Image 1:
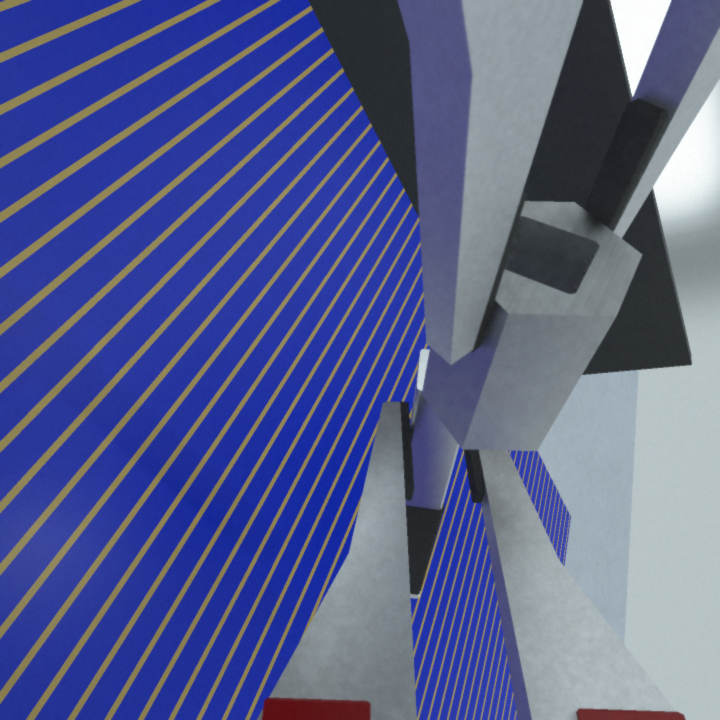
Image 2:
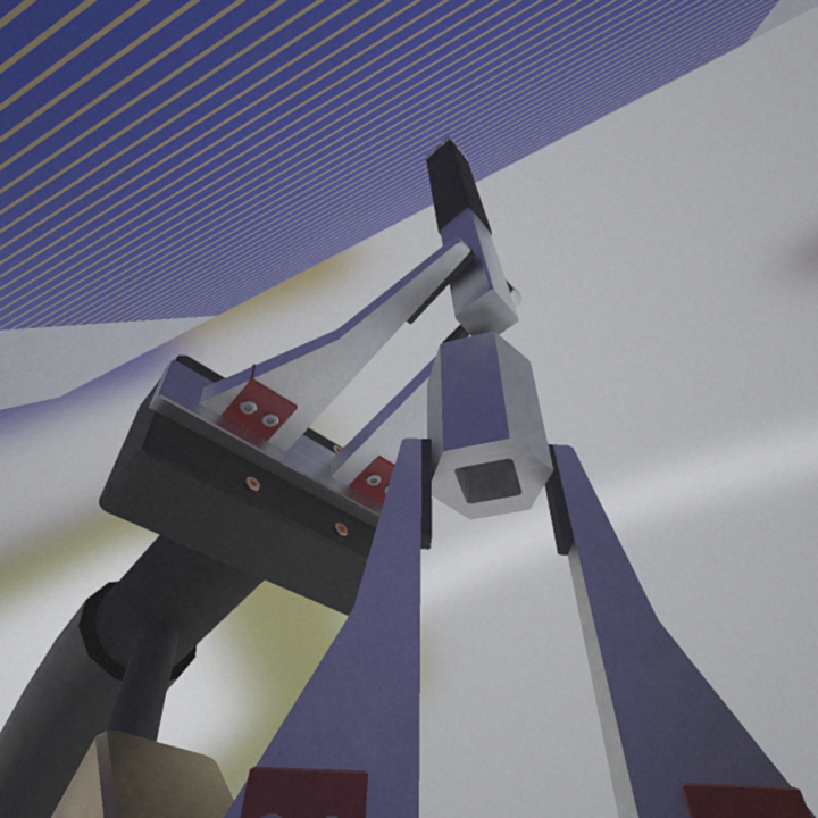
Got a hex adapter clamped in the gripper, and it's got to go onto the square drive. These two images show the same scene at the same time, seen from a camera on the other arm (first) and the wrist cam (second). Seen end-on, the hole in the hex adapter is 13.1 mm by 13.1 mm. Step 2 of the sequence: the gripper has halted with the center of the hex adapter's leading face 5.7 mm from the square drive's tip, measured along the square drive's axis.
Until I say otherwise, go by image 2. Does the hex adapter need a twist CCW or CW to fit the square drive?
It needs a 23° twist CCW.
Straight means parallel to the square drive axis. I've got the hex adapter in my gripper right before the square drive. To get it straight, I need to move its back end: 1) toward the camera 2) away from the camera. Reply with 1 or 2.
1
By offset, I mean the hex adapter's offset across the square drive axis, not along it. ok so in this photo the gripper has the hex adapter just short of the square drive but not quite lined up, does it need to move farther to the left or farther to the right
farther to the right
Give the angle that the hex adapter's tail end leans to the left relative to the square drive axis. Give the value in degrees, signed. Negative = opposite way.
4
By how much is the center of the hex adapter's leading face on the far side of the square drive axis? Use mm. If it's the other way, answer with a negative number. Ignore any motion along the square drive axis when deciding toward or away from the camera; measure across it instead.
12.5
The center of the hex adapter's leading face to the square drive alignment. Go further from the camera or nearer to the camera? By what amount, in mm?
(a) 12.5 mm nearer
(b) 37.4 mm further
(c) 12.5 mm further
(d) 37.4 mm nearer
a
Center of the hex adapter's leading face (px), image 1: (490, 396)
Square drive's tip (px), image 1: (446, 371)
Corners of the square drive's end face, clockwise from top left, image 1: (420, 348), (474, 354), (474, 396), (416, 389)
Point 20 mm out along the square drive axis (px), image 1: (459, 307)
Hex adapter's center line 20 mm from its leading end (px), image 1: (514, 334)
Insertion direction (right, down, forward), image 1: [-0.01, 0.67, 0.75]
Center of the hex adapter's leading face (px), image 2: (477, 372)
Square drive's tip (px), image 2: (487, 318)
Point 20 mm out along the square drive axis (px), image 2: (498, 361)
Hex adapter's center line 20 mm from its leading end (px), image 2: (482, 423)
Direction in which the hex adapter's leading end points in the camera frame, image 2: [0.02, -0.68, 0.73]
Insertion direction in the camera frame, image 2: [-0.03, -0.64, 0.77]
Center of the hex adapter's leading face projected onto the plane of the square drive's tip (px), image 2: (475, 360)
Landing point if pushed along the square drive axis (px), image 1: (485, 412)
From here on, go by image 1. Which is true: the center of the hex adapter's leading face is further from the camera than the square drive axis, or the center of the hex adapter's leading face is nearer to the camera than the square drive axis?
Nearer
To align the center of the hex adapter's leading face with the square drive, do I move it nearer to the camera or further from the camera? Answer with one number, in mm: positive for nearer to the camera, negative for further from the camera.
-8.7
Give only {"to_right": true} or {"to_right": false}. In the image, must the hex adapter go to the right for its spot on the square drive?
{"to_right": false}
